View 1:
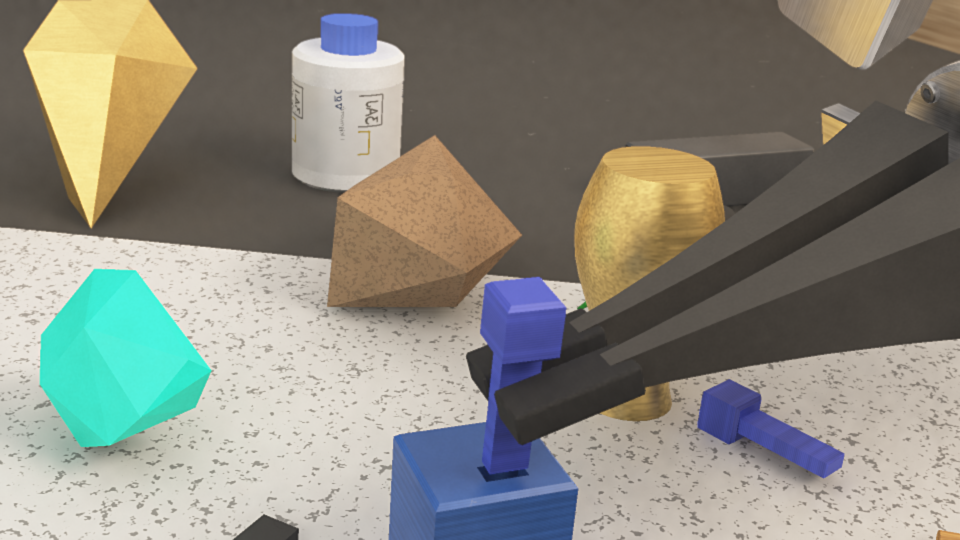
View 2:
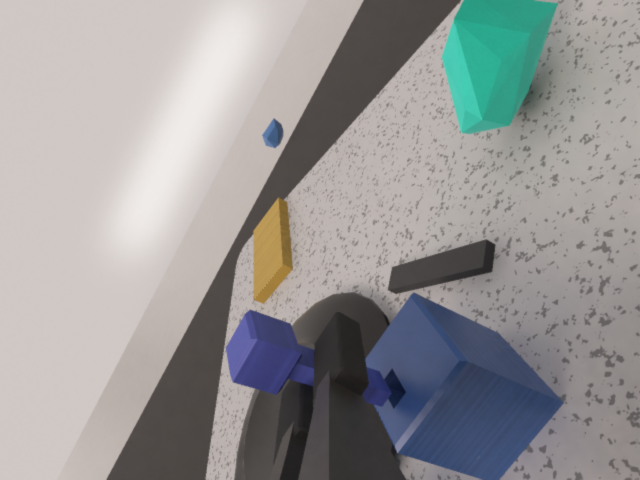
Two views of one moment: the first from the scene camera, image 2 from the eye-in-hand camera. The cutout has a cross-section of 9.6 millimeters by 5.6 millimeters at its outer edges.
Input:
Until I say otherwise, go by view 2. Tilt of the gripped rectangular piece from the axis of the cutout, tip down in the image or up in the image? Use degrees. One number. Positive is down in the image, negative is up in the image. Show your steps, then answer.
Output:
Tip at [381, 389]
30 mm back along its center line: [279, 356]
If it were straight, that would be at [282, 352]
The difference has a component of 5.2 px down in the image
At about 4.41 px/mm, that's 5.2 / 4.41 = 1.2 mm
Its back end leans asin(1.2 / 30) = 2° that way, so its tip points up in the image
Final answer: -2

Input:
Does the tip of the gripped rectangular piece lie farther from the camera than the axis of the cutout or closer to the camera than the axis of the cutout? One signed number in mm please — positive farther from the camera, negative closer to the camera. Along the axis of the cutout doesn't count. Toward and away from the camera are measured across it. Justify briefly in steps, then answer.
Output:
View 2: tip at [381, 389], cutout at [392, 388]
View 1: tip at [504, 466], cutout at [503, 471]
Let g be the gap along the axis, d the offset away from view 2's camera, and s the offset downward in view 2
s ≈ 1.2 mm
In view 2 it looks 2.5 mm out along the axis: 0.8 g + 0.6 d = 2.5
In view 1 it looks 1.0 mm out along the axis: 0.83 g - 0.45 d - 0.33 s = 1.0
Solving: g = 2.3 mm, d = 1.1 mm
Final answer: 1.1

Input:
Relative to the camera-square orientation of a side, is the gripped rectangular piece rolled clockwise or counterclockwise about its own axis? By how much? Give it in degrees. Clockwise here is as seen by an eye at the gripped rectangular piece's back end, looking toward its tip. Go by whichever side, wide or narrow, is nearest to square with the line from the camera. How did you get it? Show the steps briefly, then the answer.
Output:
Across its tip, its midline runs from [377, 395] to [386, 382]
Square to the camera, that would run from [379, 397] to [384, 380]
So it's rolled about 30° clockwise
Final answer: 30° clockwise

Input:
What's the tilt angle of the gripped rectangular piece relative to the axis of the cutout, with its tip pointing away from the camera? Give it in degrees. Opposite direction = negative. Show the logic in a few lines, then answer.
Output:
Tip at [381, 389]
30 mm back along its center line: [279, 356]
If it were straight, that would be at [282, 352]
The difference has a component of 1.0 px farther from the camera
At about 1.85 px/mm, that's 1.0 / 1.85 = 0.5 mm
Its back end leans asin(0.5 / 30) = 1° that way, so its tip points closer to the camera
Final answer: -1
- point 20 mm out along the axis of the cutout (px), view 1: [510, 387]
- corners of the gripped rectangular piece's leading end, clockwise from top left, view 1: [481, 462], [519, 456], [528, 469], [489, 475]
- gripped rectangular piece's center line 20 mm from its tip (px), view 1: [514, 383]
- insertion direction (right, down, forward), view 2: [0.82, 0.40, 0.42]
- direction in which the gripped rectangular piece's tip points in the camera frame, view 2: [0.84, 0.36, 0.41]
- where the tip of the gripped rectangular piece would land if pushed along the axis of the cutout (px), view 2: [388, 391]
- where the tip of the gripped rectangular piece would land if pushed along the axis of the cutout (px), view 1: [503, 475]

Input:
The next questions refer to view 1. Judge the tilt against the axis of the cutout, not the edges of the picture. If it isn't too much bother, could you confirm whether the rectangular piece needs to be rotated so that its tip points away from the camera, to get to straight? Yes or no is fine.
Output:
No

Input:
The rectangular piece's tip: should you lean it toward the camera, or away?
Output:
toward
